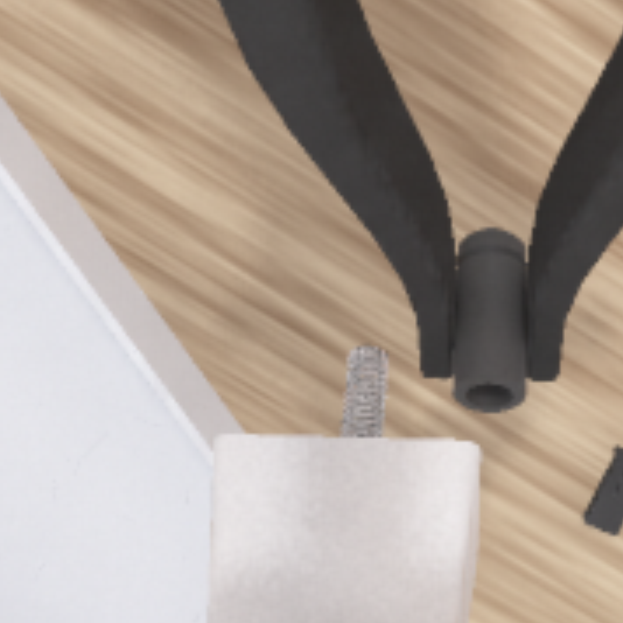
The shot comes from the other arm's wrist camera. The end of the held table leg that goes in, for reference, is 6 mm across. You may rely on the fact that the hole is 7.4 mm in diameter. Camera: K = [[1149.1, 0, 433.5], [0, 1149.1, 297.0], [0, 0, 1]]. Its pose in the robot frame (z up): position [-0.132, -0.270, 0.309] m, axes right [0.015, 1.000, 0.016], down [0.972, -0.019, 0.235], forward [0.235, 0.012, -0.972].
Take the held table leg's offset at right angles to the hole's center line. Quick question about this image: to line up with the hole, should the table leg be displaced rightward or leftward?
It should be displaced rightward.
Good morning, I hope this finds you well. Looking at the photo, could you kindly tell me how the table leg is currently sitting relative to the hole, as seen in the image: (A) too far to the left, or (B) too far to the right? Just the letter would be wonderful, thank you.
A
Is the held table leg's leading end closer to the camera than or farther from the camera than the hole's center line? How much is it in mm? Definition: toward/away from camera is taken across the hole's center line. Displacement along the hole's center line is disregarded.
10.5 mm closer
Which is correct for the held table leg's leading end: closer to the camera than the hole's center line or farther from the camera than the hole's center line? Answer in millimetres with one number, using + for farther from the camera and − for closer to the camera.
-10.5
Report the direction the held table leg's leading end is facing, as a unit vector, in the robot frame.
[-0.67, 0.07, -0.74]
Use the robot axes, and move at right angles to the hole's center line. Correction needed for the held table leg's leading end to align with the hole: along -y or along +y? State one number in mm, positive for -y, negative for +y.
-17.8
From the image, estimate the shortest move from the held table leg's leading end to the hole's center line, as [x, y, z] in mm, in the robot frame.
[8.9, 17.8, -6.5]
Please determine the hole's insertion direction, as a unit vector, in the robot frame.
[-0.67, 0.06, -0.74]
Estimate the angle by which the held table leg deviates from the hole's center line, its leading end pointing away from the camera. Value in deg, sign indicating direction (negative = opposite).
0.3
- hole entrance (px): (489, 396)
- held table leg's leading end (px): (369, 355)
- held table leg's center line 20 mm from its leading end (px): (357, 481)
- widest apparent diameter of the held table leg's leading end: 40 px
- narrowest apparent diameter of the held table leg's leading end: 21 px
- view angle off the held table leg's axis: 58.6°
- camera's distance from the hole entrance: 17.6 cm
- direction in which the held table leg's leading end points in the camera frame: [0.05, -0.82, 0.57]
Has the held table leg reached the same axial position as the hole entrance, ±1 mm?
yes
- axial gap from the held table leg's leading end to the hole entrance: 0.2 mm
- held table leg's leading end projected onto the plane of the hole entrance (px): (369, 354)
